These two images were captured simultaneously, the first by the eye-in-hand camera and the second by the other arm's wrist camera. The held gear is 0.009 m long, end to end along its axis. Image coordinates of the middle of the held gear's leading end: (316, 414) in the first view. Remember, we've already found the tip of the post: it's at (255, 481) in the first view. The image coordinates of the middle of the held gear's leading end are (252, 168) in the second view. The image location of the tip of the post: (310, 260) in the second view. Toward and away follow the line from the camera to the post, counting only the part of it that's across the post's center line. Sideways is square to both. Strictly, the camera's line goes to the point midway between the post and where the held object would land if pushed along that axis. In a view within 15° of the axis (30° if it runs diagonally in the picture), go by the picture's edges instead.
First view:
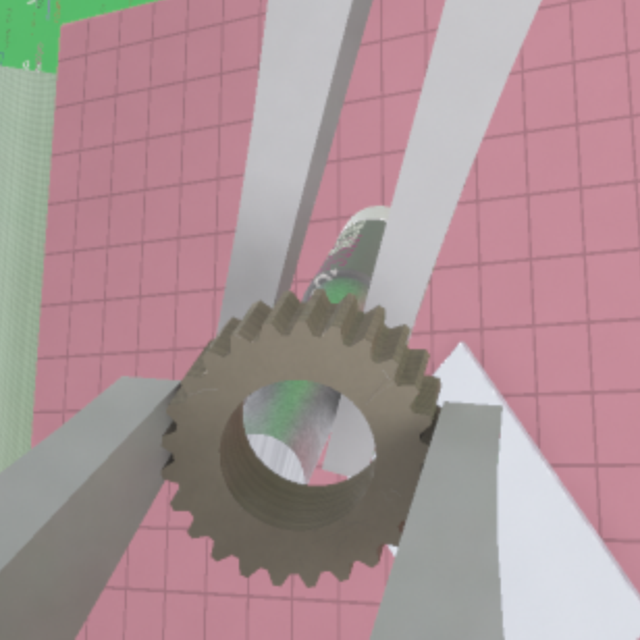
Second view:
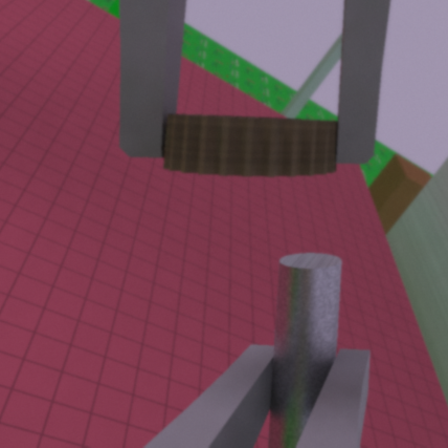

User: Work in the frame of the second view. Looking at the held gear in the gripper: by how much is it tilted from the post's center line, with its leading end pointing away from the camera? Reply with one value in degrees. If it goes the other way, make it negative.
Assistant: -2

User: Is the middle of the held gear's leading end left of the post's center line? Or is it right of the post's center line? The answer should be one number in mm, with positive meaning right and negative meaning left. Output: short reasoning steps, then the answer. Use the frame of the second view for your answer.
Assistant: Leading end at (252, 168), post at (310, 260)
Gap along the axis ≈ 21.9 mm
Pushed straight on, it lands at (245, 287)
Its miss has a component of 63.5 px left
Scale that way ≈ 5.12 px/mm
Offset = 63.5 / 5.12 = 12.4 mm
Answer: -12.4

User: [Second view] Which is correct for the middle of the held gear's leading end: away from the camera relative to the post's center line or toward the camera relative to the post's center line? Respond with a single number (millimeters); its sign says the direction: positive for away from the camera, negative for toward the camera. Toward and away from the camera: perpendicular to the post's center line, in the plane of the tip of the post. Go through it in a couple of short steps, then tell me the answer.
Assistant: The second view: leading end at (252, 168), post at (310, 260)
The first view: leading end at (316, 414), post at (255, 481)
Let g be the gap along the axis, d the offset away from the second view's camera, and s the offset to the right in the second view
s ≈ -12.4 mm
In the second view it looks 16.3 mm out along the axis: 0.97 g + 0.24 d + 0.01 s = 16.3
In the first view it looks -9.2 mm out along the axis: 0.5 g + 0.78 d + 0.37 s = -9.2
Solving: g = 21.9 mm, d = -19.9 mm
Answer: -19.9

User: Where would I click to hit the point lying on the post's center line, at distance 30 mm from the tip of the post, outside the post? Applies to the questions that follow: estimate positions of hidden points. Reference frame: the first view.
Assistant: (185, 615)

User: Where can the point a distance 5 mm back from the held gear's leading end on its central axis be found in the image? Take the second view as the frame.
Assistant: (254, 141)

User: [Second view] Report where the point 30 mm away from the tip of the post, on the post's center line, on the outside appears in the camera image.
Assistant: (319, 122)

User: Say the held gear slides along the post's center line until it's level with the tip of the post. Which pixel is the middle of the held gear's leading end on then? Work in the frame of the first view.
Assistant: (350, 342)
